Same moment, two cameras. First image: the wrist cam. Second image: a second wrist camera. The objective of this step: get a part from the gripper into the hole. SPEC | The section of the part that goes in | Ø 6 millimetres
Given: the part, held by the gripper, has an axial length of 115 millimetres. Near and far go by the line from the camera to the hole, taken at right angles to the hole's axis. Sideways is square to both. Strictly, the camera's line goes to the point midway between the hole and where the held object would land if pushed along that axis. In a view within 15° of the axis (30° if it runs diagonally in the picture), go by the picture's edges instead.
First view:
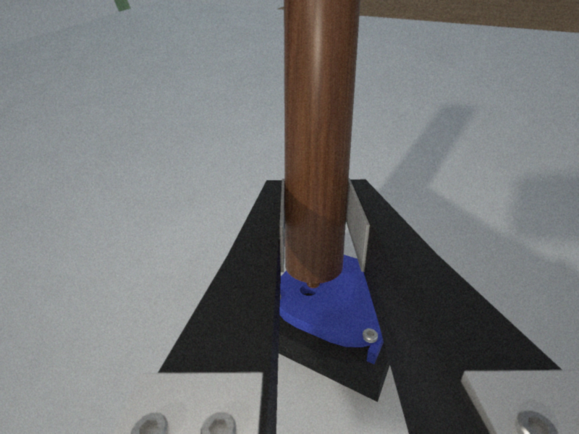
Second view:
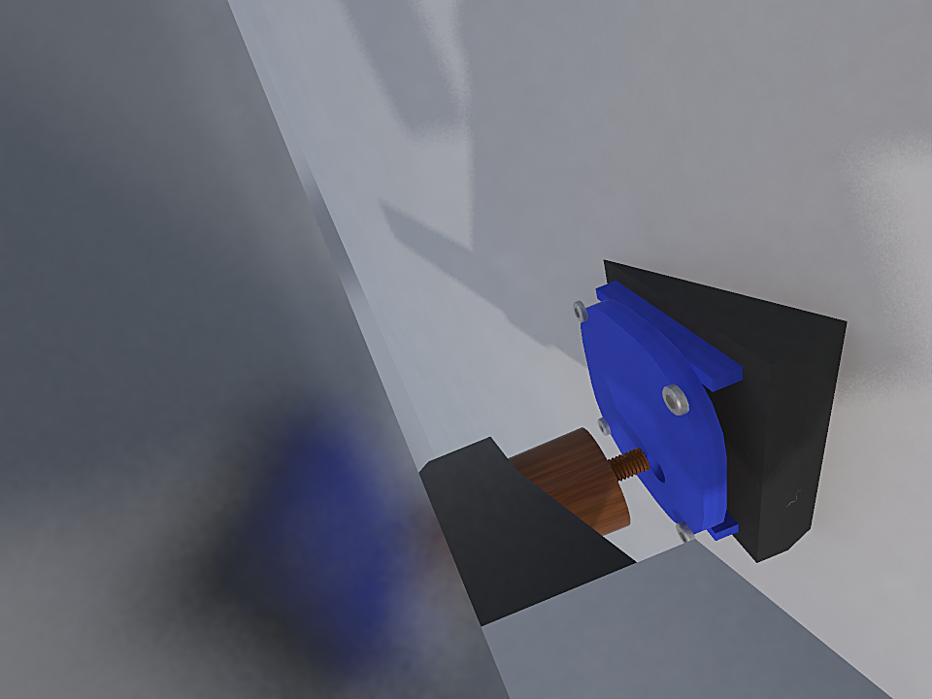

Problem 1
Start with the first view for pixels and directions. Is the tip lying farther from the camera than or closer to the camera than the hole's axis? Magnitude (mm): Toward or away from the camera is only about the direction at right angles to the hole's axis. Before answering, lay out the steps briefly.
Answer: The first view: tip at (313, 284), hole at (308, 290)
The second view: tip at (643, 458), hole at (655, 467)
Let g be the gap along the axis, d the offset away from the first view's camera, and s the offset to the right in the first view
s ≈ 2.0 mm
In the first view it looks 2.6 mm out along the axis: 0.76 g + 0.65 d - 0.01 s = 2.6
In the second view it looks 1.5 mm out along the axis: 0.96 g + 0.25 d - 0.13 s = 1.5
Solving: g = 1.1 mm, d = 2.7 mm
Final answer: farther, 2.7 mm
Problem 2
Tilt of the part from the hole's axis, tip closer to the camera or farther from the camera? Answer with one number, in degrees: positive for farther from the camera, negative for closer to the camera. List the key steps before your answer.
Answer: If it were straight, the part would be seen about 50° from end-on
It's seen about 50° from end-on
Its back end leans 50 - 50 = 0°
Final answer: 0
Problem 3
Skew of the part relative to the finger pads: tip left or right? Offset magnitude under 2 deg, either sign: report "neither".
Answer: neither
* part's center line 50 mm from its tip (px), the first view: (316, 179)
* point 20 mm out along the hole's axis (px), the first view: (309, 252)
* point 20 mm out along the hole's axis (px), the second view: (578, 499)
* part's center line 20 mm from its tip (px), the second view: (568, 489)
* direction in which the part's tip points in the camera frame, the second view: [0.93, -0.37, 0.02]
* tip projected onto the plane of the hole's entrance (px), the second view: (647, 456)
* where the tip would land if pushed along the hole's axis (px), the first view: (313, 286)
